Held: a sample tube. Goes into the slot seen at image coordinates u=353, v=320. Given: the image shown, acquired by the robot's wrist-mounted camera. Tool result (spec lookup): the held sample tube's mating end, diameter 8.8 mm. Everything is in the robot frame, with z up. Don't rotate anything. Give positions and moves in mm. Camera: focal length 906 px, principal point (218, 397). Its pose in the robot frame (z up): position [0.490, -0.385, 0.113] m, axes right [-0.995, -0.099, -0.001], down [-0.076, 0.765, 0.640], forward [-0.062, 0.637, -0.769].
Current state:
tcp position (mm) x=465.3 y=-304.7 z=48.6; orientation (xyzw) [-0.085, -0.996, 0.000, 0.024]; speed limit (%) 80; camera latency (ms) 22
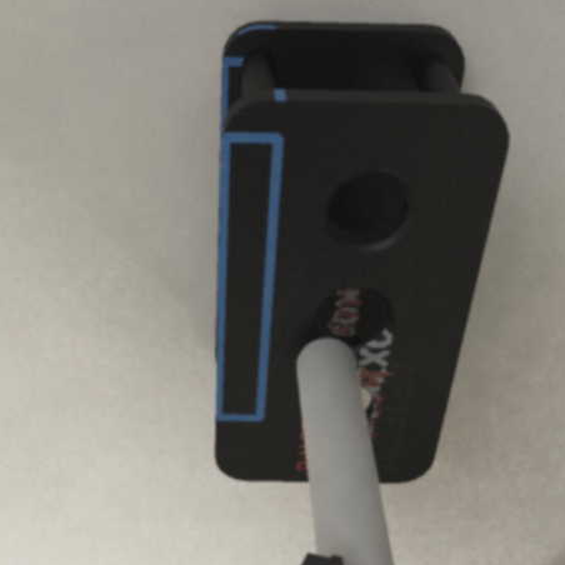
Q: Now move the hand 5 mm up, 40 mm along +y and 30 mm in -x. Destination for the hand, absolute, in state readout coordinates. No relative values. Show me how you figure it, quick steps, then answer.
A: Now at x=465.3 y=-304.7 z=48.6
Move by x=-30.0 y=40.0 z=5.0
x: 465.3 - 30.0 = 435.3
y: -304.7 + 40.0 = -264.7
z: 48.6 + 5.0 = 53.6
Answer: x=435.3 y=-264.7 z=53.6
